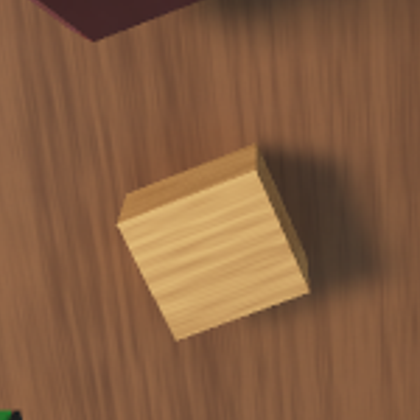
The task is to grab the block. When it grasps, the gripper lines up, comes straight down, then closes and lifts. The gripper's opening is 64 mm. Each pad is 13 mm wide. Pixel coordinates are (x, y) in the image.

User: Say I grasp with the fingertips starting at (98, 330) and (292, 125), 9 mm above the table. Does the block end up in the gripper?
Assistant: Yes
